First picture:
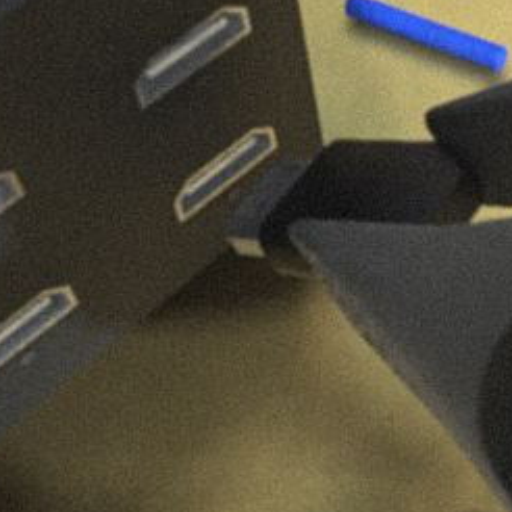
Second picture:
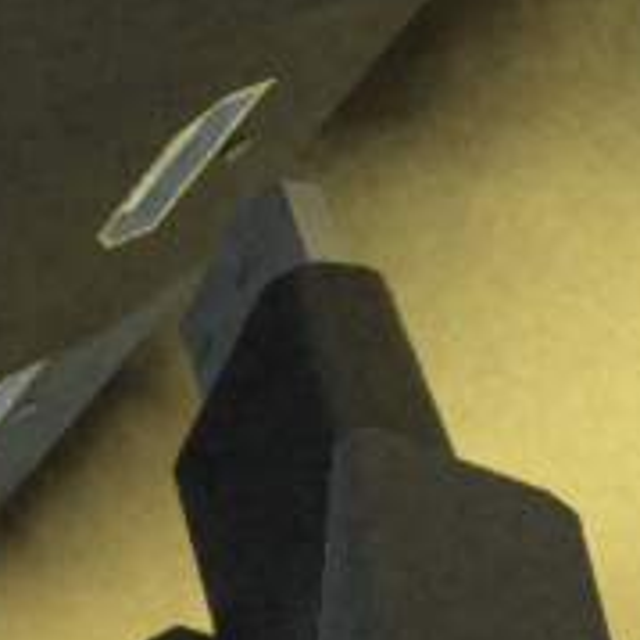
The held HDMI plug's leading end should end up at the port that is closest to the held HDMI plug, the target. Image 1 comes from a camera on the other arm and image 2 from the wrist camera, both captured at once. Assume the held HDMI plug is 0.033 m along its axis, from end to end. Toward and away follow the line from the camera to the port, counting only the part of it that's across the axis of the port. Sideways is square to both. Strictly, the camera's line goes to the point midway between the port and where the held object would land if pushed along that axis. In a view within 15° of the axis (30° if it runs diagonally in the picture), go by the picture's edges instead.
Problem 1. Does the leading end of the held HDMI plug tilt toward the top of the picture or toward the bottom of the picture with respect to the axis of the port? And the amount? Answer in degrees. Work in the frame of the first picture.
22 degrees down
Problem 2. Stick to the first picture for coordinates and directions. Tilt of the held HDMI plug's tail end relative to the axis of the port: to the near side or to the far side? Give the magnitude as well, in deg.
27 degrees to the near side
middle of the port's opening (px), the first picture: (225, 168)
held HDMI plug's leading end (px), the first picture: (263, 200)
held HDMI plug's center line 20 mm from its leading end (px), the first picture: (372, 208)
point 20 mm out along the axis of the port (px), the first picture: (328, 262)
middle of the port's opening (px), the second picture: (174, 170)
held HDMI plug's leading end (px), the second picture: (241, 266)
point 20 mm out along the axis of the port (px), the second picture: (364, 439)
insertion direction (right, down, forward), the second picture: [-0.61, -0.73, 0.33]
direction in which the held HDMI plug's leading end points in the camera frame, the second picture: [-0.31, -0.51, 0.80]
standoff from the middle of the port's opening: 7.4 mm
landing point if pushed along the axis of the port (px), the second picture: (173, 169)
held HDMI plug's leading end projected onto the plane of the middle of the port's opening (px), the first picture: (226, 166)
